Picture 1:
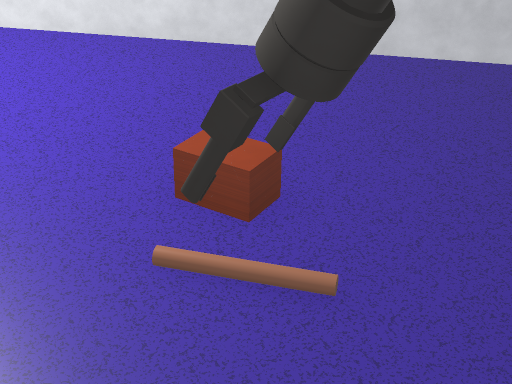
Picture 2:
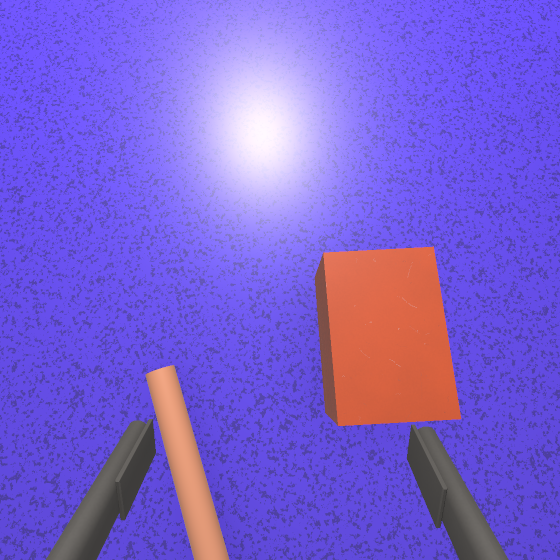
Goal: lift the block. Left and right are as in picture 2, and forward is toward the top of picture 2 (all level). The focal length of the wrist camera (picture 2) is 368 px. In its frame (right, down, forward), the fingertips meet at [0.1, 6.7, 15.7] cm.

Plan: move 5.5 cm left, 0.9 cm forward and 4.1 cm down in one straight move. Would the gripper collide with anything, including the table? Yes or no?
Yes

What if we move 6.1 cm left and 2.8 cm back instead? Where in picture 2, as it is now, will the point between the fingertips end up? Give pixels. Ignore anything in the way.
[131, 512]

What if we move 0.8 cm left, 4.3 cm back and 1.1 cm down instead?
[263, 540]
